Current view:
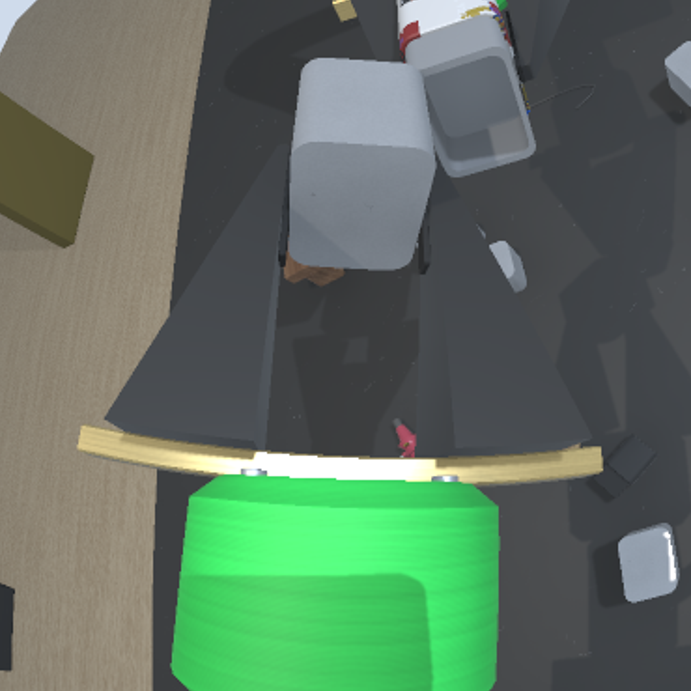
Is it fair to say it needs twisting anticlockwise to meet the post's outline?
Yes
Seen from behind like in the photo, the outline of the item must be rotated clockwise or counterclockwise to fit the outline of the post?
counterclockwise
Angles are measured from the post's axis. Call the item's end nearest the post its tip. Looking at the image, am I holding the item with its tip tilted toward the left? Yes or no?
Yes
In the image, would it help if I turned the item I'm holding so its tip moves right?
Yes
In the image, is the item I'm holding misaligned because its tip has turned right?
No
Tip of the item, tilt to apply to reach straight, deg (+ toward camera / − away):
-2°
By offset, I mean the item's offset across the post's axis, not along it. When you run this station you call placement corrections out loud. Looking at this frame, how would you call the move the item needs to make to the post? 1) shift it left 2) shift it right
2
